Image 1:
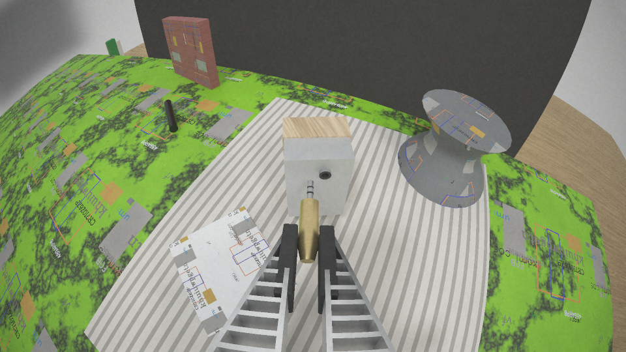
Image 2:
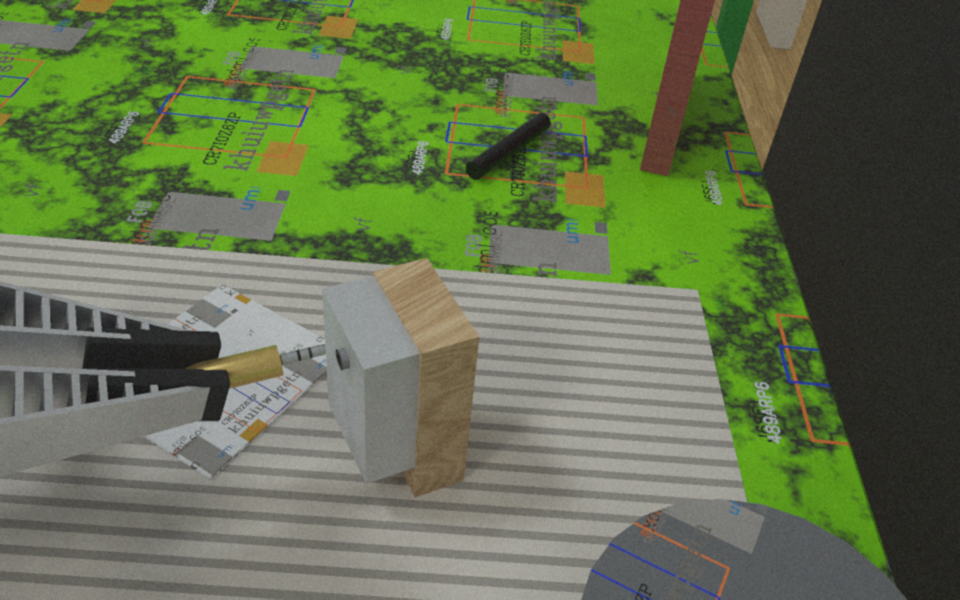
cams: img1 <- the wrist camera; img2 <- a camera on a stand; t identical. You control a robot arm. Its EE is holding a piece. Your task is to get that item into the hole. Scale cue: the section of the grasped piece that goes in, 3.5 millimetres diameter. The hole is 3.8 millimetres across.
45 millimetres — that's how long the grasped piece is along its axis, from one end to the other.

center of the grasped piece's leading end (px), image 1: (310, 181)
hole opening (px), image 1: (325, 175)
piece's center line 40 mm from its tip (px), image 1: (307, 251)
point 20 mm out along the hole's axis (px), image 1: (329, 206)
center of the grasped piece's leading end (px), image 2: (325, 349)
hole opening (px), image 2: (339, 359)
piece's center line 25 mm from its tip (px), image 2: (243, 368)
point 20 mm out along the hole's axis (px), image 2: (274, 378)
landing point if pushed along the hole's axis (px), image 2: (330, 347)
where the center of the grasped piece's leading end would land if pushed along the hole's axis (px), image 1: (310, 178)

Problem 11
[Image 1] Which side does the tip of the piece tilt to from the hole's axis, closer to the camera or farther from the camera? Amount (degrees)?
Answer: closer, 2 degrees

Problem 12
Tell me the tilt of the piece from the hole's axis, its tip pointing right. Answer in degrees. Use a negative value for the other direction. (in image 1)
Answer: +6

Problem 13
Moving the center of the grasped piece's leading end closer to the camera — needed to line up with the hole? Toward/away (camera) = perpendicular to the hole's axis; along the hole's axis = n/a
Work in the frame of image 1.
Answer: yes

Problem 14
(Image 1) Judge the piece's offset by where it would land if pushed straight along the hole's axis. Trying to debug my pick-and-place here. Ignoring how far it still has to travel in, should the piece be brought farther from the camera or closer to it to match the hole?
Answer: Closer
